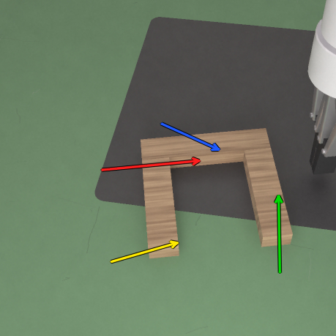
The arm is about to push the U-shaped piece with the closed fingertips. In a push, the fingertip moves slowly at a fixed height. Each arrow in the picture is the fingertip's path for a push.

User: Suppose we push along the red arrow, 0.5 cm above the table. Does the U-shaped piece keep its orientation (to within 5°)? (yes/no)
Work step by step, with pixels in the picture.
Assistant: The push goes from (102, 169) to (198, 160).
In the picture, it goes mostly right.
The center of mass is at (210, 179).
The push's line passes above the center of mass.
Pushing right, above the center of mass, turns it clockwise.
Answer: no
